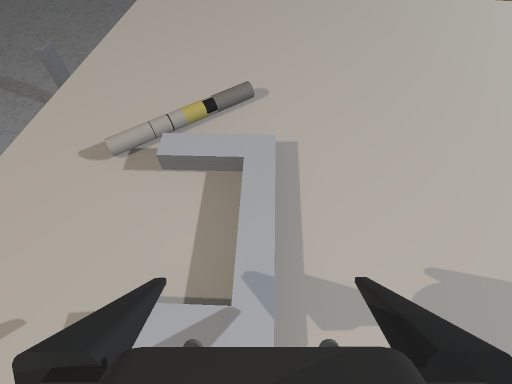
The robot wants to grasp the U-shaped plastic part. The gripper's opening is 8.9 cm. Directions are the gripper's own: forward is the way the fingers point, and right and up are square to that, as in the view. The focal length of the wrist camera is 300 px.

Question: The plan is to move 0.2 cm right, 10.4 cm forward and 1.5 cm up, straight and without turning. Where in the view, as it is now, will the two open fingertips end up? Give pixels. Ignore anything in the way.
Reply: (206, 202) and (317, 202)

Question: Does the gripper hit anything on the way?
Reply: Yes.
